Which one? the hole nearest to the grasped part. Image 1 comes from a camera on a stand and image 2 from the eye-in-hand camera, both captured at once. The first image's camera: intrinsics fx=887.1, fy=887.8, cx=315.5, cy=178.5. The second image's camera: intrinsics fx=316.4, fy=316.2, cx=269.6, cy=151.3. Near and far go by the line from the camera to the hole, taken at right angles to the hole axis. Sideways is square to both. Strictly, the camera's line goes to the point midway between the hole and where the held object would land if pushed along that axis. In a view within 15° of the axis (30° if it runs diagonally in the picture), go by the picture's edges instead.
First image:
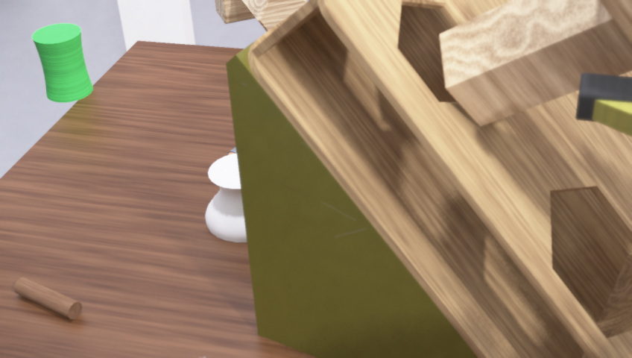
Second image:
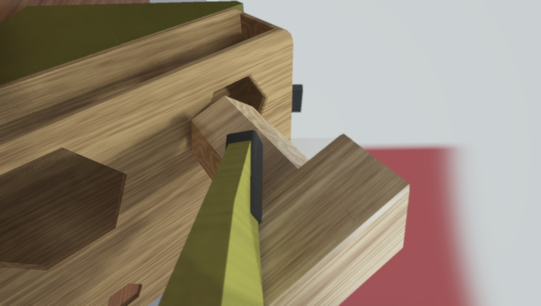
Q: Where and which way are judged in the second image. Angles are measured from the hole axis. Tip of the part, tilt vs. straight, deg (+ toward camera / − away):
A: -5°
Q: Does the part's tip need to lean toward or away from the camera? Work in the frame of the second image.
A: It needs to lean toward the camera.
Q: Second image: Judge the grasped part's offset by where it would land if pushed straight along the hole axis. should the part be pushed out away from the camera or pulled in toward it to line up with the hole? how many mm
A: pushed out away from the camera, 6.1 mm
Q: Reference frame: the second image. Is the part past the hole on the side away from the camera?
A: No
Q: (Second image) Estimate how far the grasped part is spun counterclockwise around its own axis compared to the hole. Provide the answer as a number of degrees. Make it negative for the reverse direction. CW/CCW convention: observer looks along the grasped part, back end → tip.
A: 19
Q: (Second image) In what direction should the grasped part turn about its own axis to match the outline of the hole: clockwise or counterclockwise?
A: clockwise
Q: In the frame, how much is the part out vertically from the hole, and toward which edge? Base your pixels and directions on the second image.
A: 9.5 mm, toward the bottom edge
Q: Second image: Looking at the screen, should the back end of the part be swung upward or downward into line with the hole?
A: upward
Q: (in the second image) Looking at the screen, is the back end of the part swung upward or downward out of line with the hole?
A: downward
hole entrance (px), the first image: (443, 50)
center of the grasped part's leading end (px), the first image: (470, 74)
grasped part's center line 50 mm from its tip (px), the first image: (614, 14)
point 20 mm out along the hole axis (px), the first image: (489, 19)
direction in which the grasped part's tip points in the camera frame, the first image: [-0.69, 0.26, 0.67]
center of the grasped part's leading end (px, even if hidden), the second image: (221, 127)
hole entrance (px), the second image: (236, 115)
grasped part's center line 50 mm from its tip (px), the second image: (281, 195)
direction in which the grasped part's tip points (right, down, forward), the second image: [-0.55, -0.57, 0.61]
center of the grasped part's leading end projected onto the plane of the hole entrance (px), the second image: (218, 125)
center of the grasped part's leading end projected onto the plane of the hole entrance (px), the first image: (464, 78)
